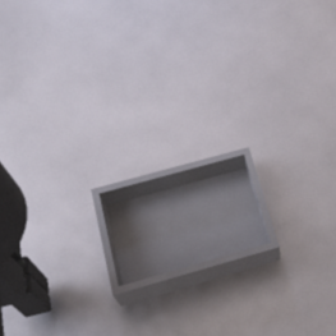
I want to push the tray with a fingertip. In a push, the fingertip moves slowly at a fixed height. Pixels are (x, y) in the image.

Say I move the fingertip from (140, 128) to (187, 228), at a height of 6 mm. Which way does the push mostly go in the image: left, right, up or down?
down

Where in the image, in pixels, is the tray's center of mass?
(187, 226)

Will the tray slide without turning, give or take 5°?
Yes
